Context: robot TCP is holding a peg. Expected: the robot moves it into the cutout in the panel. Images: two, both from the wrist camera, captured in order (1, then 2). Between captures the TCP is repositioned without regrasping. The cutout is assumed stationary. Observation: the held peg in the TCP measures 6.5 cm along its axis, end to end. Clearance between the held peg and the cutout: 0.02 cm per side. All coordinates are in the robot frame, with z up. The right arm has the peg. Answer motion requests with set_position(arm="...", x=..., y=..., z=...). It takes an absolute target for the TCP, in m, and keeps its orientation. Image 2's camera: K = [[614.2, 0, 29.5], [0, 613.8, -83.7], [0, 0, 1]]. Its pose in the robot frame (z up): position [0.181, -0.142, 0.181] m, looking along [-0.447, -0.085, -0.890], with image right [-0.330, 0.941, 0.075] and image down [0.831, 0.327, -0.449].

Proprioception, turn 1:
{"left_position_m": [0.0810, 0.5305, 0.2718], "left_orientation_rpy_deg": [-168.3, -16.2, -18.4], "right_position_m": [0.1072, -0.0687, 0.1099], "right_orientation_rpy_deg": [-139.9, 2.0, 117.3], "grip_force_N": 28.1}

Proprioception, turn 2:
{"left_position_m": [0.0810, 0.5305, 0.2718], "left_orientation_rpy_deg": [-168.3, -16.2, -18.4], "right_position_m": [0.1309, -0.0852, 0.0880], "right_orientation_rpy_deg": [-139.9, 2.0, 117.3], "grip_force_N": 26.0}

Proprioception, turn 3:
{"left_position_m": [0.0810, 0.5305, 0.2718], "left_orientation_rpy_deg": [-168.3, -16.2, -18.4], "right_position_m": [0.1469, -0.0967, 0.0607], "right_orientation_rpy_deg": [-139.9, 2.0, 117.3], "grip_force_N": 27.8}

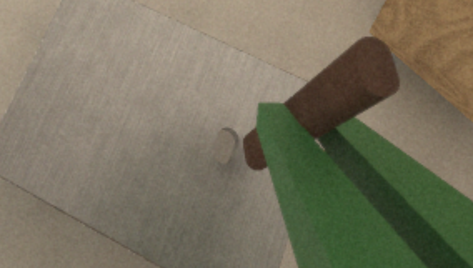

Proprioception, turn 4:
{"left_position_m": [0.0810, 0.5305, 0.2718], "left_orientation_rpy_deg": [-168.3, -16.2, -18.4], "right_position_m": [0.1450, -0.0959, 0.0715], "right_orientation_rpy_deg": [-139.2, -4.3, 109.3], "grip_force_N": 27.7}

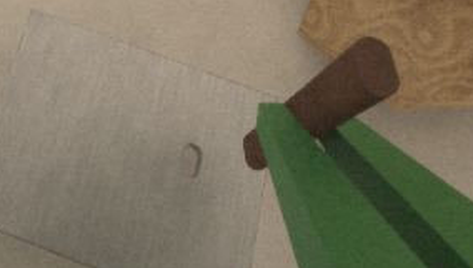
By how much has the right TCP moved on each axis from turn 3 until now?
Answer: [-0.0019, 0.0008, 0.0108]
